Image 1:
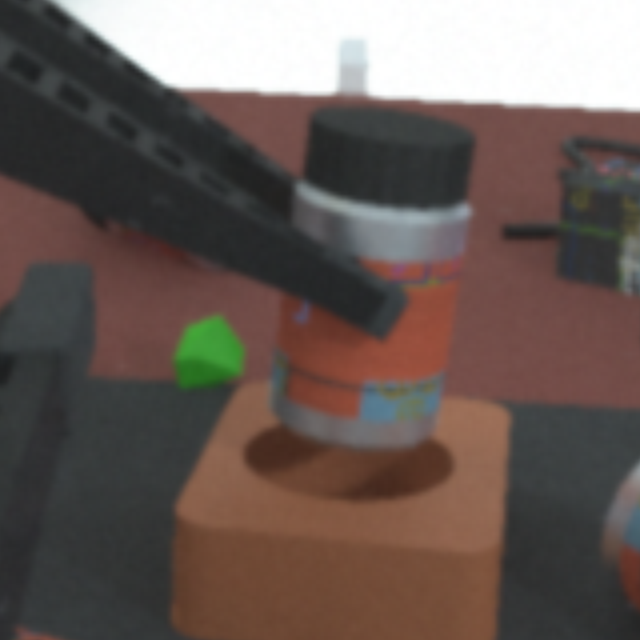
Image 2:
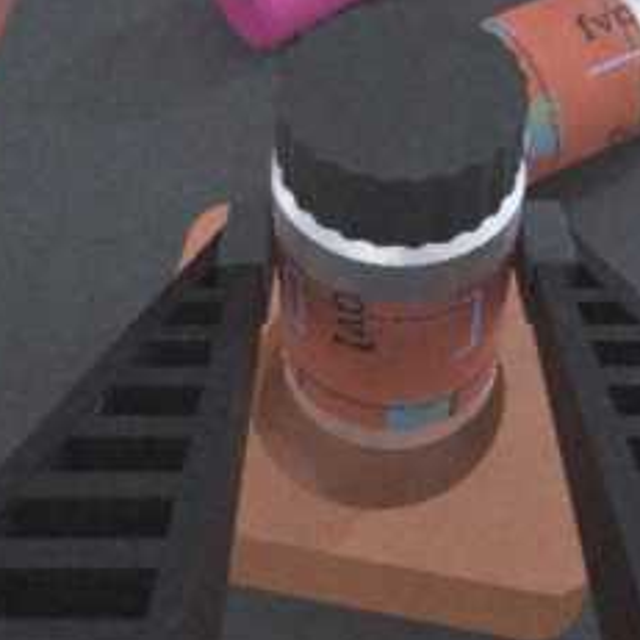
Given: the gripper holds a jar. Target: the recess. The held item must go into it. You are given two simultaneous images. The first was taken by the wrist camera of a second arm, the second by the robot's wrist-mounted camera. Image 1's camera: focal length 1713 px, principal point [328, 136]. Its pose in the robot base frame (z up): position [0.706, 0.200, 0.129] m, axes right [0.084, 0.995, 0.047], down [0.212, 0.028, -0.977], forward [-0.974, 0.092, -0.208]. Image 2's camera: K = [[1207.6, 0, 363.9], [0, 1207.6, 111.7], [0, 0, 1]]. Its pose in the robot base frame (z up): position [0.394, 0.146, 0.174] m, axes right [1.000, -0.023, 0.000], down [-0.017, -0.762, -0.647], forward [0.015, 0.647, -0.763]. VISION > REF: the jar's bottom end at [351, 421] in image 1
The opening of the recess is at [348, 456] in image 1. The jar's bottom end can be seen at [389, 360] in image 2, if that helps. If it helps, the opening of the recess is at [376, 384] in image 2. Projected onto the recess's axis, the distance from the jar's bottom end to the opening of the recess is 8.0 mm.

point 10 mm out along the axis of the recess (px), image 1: [351, 407]
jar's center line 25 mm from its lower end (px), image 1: [368, 297]
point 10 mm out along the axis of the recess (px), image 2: [376, 353]
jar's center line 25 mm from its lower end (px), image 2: [393, 259]
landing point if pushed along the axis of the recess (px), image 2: [388, 384]
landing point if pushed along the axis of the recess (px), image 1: [348, 460]
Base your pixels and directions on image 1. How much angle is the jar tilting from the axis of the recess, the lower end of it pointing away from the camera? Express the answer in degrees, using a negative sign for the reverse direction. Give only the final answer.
0
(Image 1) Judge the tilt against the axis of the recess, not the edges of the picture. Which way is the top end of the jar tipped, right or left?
It's tipped right.
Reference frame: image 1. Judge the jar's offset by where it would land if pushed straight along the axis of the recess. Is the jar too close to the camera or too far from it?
Too close
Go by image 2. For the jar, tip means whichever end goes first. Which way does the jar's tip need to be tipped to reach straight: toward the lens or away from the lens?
Away from the lens, by 5°.
